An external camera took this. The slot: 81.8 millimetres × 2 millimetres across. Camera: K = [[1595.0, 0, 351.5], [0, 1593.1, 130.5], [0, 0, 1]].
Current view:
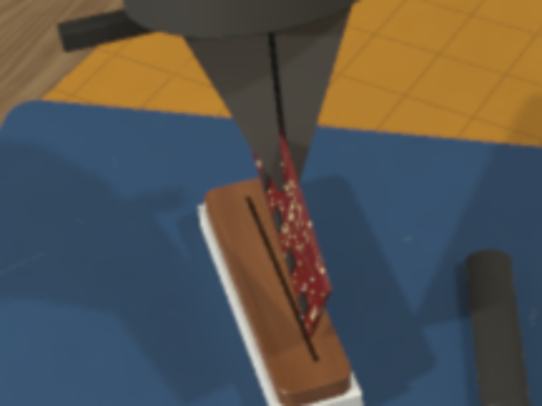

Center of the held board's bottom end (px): (274, 219)
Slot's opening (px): (280, 273)
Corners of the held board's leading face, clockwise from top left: (239, 111), (243, 110), (311, 331), (306, 332)
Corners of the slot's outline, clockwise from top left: (246, 198), (251, 197), (318, 356), (312, 357)
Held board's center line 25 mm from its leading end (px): (279, 196)
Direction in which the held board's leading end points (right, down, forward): [-0.11, 0.33, 0.94]
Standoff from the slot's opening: 23.6 mm
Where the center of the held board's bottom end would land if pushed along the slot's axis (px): (279, 270)

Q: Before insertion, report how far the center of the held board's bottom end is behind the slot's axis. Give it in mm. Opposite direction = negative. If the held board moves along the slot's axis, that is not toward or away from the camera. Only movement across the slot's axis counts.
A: 1.6

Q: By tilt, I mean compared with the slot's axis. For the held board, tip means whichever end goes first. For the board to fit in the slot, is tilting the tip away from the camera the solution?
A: No

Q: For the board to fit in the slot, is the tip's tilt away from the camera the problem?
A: Yes
